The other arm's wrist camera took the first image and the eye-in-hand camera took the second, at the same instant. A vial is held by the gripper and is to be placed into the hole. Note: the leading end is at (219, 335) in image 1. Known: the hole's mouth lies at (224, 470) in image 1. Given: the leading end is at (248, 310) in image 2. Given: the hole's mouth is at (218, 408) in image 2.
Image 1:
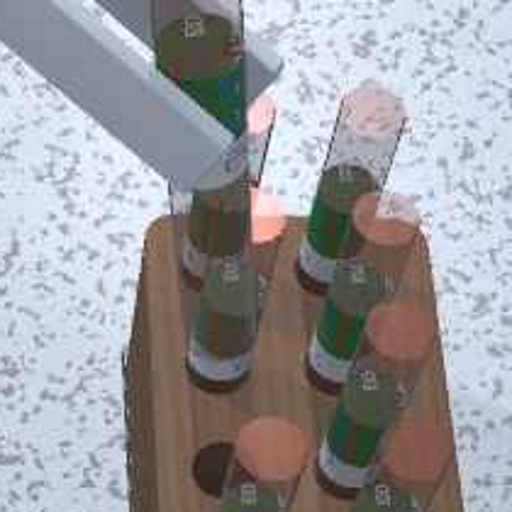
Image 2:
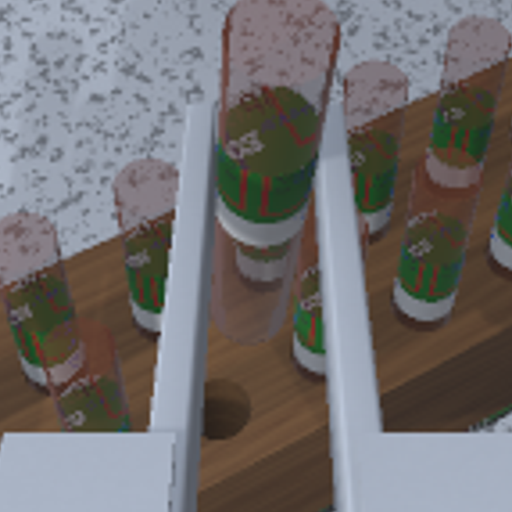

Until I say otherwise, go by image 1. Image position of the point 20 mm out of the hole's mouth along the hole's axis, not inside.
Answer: (240, 409)

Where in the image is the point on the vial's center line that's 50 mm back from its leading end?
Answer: (203, 100)

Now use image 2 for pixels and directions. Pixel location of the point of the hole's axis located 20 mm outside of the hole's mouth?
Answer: (215, 358)

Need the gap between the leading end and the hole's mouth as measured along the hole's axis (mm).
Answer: 45 mm

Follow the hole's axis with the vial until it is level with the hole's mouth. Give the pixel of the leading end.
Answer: (250, 433)

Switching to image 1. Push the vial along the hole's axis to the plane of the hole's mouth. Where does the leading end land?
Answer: (186, 483)

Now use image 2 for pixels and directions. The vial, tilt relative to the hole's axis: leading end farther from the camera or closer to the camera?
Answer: Farther

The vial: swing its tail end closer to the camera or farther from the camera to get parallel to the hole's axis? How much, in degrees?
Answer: Farther, 10°

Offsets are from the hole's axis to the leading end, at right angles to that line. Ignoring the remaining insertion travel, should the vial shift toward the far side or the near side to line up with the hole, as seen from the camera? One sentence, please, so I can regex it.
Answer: It should shift toward the far side.

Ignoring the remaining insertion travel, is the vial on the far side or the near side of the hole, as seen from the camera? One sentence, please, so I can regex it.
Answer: It is on the near side.

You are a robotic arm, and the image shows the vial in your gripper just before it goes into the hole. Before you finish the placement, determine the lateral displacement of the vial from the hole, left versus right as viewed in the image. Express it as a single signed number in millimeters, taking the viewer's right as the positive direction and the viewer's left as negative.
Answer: +6 mm

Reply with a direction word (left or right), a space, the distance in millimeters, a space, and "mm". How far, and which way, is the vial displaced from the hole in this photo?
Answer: right 6 mm

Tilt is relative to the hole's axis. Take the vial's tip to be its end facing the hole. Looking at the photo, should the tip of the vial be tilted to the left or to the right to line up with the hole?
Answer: To the right.

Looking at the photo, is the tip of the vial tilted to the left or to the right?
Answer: To the left.
